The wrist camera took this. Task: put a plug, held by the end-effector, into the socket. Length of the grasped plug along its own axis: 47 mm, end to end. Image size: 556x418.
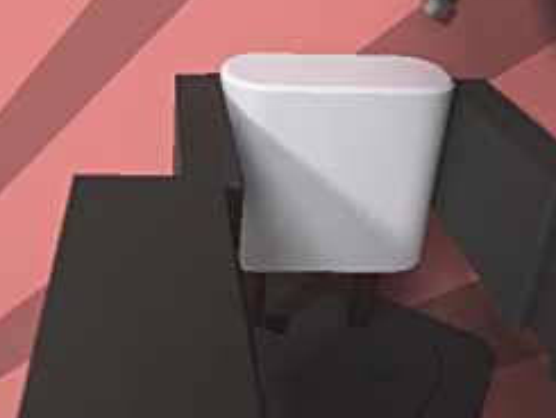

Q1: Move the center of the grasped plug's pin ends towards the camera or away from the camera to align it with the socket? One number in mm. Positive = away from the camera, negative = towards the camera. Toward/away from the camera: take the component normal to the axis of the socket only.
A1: -1
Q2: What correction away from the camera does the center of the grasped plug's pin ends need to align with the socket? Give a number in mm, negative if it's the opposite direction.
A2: -1
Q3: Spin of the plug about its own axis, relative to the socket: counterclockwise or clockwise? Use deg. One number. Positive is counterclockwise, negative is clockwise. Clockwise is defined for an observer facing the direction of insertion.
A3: 37
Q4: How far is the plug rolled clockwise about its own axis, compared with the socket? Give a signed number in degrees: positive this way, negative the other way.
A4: -37
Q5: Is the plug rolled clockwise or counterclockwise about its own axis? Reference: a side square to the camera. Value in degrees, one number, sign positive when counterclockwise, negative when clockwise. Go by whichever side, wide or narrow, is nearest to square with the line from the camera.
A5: 15
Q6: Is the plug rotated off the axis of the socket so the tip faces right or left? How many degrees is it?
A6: 0°
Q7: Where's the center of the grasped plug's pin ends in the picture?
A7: [304, 322]
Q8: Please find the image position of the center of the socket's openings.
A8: [327, 346]
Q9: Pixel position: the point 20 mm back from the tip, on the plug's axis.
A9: [316, 224]
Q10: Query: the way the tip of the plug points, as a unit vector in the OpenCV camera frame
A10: [-0.03, 0.91, 0.41]
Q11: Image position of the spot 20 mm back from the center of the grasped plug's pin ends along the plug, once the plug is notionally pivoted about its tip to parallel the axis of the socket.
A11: [316, 224]
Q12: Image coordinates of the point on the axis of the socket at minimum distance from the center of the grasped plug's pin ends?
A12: [329, 331]
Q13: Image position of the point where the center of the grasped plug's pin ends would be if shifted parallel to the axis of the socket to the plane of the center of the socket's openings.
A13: [302, 336]
